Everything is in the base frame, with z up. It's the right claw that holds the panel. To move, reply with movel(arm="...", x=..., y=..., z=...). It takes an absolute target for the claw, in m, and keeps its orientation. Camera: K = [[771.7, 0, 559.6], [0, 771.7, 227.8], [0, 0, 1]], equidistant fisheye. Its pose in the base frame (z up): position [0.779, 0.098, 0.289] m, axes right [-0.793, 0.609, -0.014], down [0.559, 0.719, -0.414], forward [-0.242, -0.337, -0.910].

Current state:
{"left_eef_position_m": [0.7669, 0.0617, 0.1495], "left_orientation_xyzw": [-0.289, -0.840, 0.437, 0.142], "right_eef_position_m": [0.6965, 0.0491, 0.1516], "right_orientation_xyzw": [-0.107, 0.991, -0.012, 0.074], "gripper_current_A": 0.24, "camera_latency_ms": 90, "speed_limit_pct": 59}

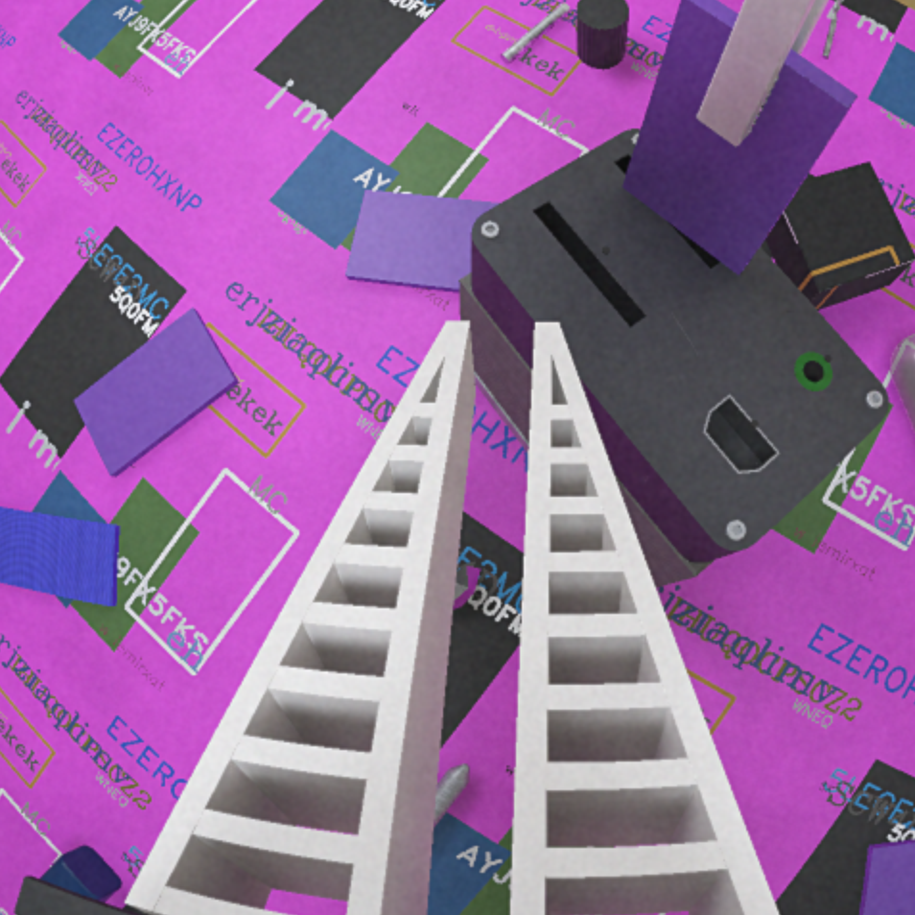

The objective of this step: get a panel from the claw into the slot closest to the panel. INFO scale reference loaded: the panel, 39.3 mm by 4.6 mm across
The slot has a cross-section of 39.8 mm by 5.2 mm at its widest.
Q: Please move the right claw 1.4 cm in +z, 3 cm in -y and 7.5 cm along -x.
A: movel(arm="right", x=0.6215, y=0.0191, z=0.1656)

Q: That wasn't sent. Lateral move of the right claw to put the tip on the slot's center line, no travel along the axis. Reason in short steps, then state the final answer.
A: Now at [0.6965, 0.0491, 0.1516]
Move by [0.0001, -0.0063, 0.0000]
x: 0.6965 + 0.0001 = 0.6966
y: 0.0491 - 0.0063 = 0.0428
z: 0.1516 + 0.0000 = 0.1516
Final answer: movel(arm="right", x=0.6966, y=0.0428, z=0.1516)
